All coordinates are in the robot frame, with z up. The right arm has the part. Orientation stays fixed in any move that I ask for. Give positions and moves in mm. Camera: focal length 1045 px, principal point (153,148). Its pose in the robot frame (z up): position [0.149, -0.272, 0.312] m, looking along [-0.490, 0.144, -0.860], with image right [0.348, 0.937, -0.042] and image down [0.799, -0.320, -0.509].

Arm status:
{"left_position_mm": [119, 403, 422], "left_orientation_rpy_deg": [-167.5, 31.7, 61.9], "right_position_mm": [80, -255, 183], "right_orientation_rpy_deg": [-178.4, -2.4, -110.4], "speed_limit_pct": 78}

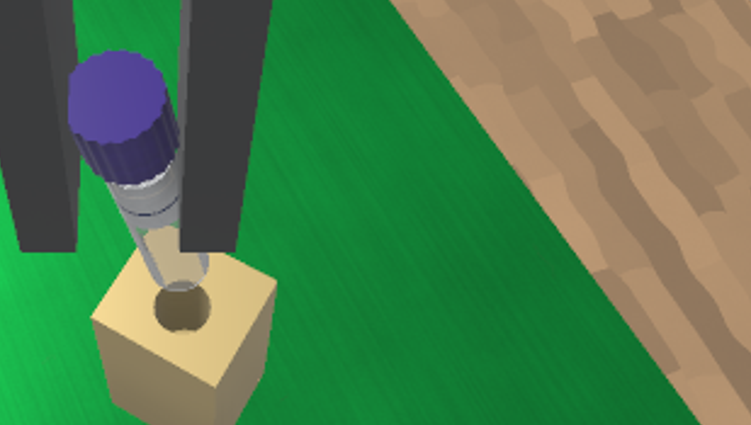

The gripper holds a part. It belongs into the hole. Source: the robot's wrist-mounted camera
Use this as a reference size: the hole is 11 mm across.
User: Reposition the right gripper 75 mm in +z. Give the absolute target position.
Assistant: [80, -255, 258]
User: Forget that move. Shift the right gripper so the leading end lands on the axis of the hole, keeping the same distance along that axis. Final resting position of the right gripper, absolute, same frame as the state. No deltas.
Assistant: [78, -254, 183]
